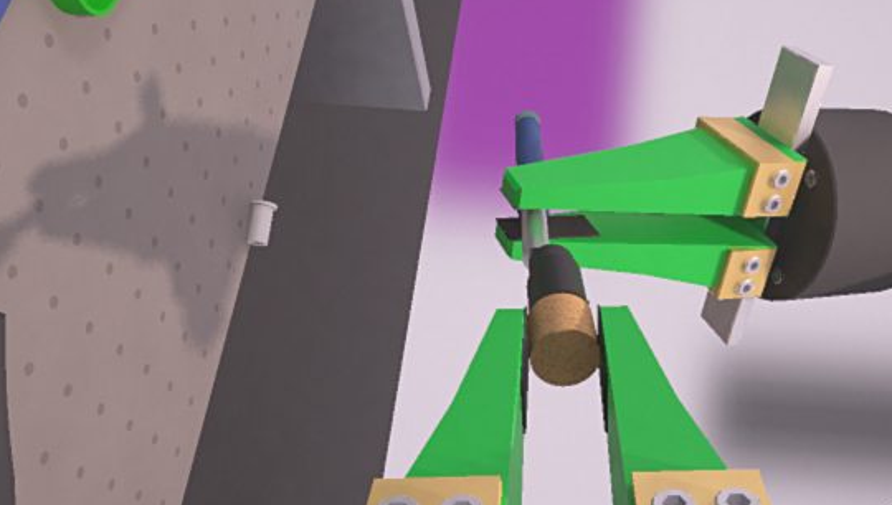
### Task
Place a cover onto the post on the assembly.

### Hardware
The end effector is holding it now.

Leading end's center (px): (551, 263)
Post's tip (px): (536, 259)
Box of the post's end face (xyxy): [522, 247, 550, 271]
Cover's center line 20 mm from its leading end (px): (557, 307)
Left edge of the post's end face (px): (522, 260)
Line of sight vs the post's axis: 28°
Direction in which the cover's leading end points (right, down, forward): [-0.09, -0.50, 0.86]
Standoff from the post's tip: 2.6 mm
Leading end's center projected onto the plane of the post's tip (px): (550, 258)
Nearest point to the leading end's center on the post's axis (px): (537, 264)
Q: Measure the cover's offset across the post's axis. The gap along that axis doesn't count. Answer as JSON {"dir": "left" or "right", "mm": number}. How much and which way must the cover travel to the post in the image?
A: {"dir": "left", "mm": 3.5}
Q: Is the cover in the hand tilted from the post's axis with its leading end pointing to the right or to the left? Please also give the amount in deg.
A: Left, 1°
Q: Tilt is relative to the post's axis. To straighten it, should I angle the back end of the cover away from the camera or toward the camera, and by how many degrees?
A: Toward the camera, 2 degrees
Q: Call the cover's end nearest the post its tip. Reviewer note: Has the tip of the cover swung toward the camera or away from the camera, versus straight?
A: The tip has swung 2° toward the camera.
